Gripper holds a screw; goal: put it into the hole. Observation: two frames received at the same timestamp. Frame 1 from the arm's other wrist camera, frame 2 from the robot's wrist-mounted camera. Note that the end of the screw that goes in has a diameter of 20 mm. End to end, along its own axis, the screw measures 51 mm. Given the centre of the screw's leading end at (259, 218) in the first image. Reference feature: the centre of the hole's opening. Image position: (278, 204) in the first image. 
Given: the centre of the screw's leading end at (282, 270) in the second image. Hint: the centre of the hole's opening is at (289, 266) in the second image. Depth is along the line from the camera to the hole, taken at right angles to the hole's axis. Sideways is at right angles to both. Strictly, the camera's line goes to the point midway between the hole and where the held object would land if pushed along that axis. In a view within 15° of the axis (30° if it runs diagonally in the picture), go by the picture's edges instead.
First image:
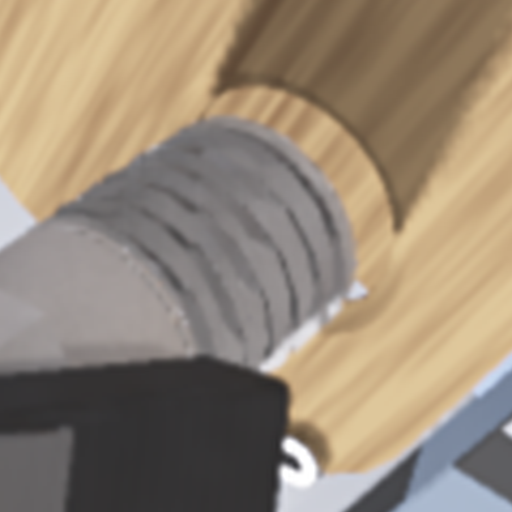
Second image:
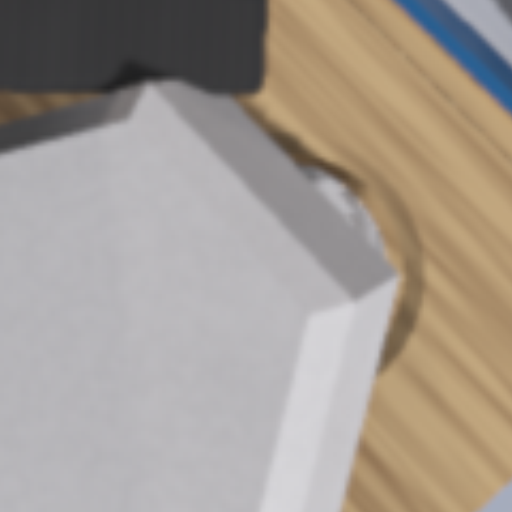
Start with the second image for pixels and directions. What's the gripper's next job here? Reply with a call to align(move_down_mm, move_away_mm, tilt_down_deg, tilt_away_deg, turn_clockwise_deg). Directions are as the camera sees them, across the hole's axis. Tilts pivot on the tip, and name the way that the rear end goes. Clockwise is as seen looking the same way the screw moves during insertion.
align(0.0, 0.0, 0, 0, 0)
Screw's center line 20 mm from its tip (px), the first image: (103, 334)
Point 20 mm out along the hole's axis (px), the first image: (126, 319)
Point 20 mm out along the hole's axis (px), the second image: (226, 295)
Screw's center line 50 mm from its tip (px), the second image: (74, 365)
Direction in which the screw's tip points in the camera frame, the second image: [0.37, 0.06, 0.93]
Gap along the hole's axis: 2.6 mm
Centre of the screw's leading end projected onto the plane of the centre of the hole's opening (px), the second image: (289, 266)
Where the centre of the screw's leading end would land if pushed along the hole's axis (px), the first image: (278, 204)
